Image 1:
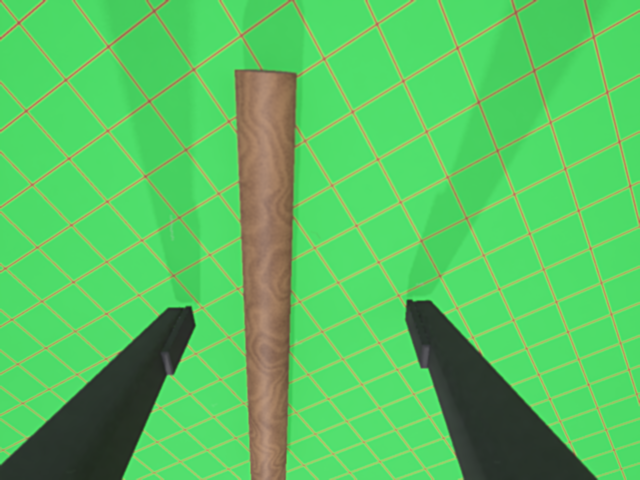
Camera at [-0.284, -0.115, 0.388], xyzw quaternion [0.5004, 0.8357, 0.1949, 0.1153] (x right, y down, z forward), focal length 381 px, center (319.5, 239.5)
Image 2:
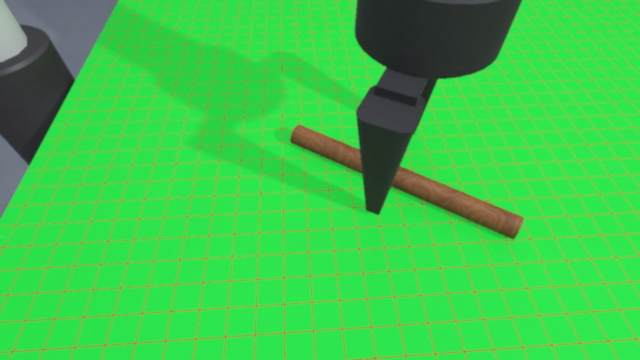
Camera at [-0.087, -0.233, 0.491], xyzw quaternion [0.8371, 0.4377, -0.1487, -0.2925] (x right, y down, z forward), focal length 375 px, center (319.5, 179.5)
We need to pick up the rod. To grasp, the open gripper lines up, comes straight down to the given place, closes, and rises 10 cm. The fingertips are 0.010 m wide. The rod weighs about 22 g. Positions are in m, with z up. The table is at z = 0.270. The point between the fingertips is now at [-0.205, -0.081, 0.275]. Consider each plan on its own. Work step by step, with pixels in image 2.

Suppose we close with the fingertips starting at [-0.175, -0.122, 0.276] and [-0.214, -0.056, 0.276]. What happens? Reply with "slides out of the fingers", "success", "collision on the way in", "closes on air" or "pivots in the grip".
Open fingertips: [377, 219] and [410, 144]
Their height above the table: 0.006 m
Way in: clear.
The fingers overlap it by 0.010 m from their tips.
Width at the pads: 0.016 m
Once gripped, the pads press on it about 5° from head-on.
Weight: about 22 g
Center of mass: [396, 176], 0.000 m horizontally from the middle of where it's gripped
The pads can hold that.
Answer: success

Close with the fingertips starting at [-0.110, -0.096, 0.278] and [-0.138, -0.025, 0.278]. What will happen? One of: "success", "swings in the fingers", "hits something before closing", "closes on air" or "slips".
Open fingertips: [480, 272] and [516, 188]
Their height above the table: 0.008 m
Way in: clear.
The fingers overlap it by 0.009 m from their tips.
Width at the pads: 0.016 m
Once gripped, the pads press on it head-on.
Weight: about 22 g
Center of mass: [396, 176], 0.076 m horizontally from the middle of where it's gripped
The pads can hold that.
Answer: success
